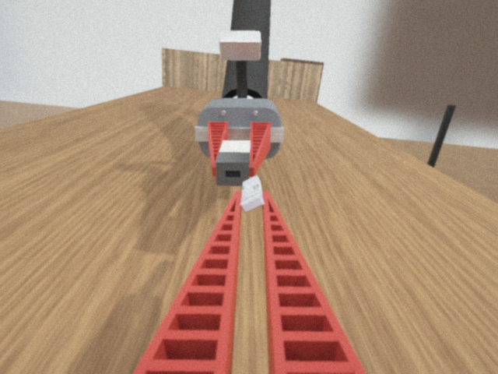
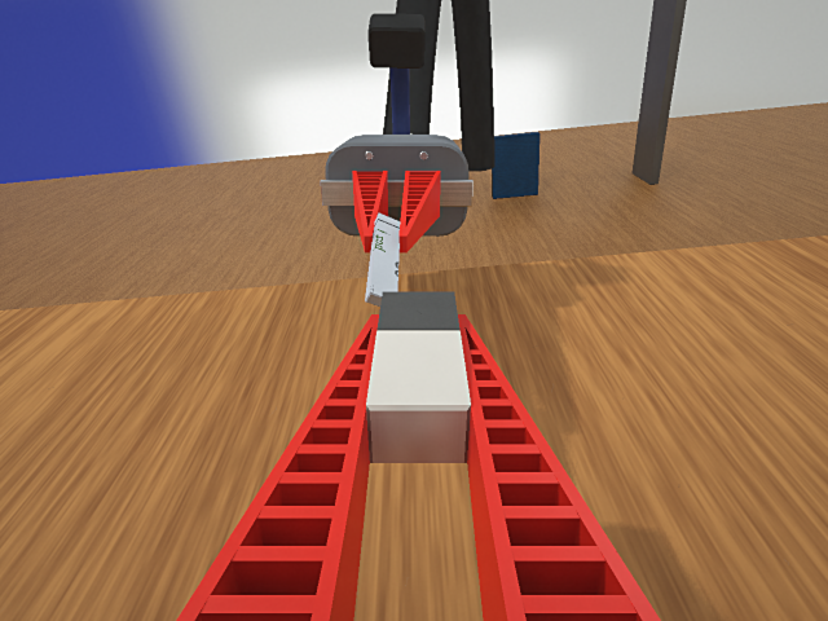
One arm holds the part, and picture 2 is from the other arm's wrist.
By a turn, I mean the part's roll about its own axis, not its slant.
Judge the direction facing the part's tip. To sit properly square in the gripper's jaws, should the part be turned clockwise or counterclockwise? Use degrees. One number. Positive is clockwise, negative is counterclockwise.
-26

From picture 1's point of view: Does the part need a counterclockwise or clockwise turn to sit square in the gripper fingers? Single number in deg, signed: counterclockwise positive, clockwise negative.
-26

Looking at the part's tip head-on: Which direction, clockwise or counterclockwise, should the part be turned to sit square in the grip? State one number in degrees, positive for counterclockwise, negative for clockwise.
26

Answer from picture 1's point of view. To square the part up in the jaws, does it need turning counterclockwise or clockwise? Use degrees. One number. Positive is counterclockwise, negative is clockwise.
-26
